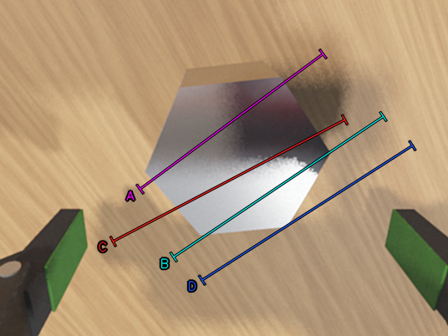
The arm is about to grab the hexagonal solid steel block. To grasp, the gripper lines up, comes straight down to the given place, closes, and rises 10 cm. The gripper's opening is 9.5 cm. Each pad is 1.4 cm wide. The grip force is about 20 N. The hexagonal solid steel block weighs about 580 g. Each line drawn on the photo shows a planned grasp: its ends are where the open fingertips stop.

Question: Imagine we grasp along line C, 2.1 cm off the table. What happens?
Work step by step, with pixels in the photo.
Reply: Open fingertips: (113, 241) and (344, 119)
Way in: clear.
The fingers overlap it by 1.3 cm from their tips.
Width at the pads: 5.0 cm
Once gripped, the pads press on it head-on.
Weight: about 580 g
Center of mass: (233, 142), 1.0 cm horizontally from the middle of where it's gripped
The pads can hold that.
Answer: It's held firmly, and lifts cleanly.
